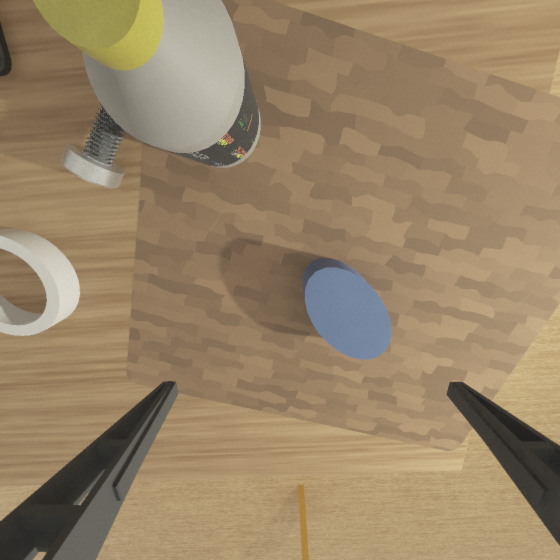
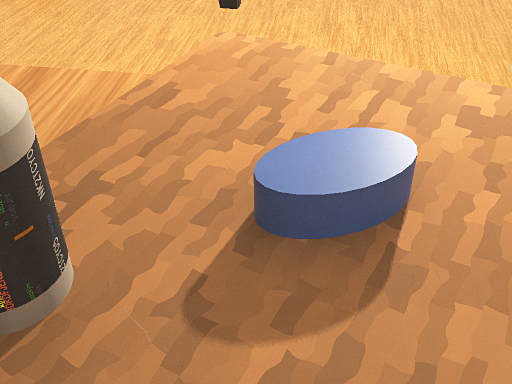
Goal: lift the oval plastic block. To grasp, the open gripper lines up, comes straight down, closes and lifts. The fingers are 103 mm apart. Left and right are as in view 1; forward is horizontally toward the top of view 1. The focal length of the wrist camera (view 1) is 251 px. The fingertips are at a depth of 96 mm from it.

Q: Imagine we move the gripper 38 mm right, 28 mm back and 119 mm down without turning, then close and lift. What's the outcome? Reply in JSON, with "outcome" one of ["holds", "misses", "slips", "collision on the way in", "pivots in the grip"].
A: {"outcome": "misses"}
